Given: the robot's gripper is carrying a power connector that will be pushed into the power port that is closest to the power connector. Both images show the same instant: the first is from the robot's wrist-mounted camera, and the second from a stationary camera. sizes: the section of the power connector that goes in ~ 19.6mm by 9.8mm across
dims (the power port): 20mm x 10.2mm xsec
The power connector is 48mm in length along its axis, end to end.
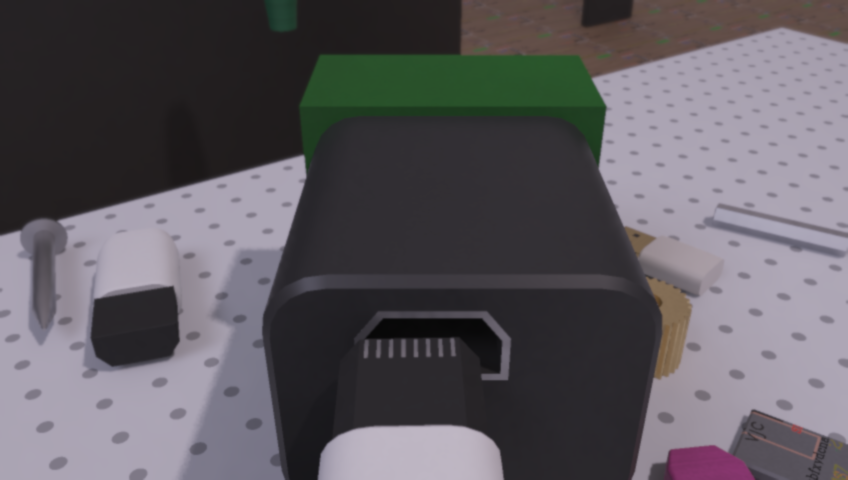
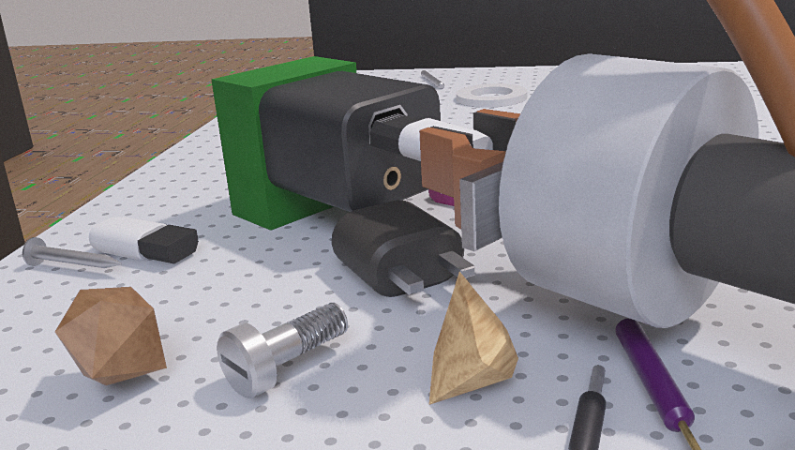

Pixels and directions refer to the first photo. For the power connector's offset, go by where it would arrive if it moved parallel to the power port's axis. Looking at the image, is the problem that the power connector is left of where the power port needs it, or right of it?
It's left of it.

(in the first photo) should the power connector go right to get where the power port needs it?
yes

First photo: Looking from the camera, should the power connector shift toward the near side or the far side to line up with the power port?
Near side

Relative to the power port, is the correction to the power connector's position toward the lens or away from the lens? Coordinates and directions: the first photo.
Toward the lens

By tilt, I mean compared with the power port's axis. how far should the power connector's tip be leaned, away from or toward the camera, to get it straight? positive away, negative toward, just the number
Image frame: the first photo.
+3°

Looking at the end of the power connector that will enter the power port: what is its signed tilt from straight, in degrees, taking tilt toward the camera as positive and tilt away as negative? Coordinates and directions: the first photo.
3°

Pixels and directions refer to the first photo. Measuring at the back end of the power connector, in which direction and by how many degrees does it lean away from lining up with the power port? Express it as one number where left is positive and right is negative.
-2°

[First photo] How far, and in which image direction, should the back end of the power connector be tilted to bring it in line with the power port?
2° to the left
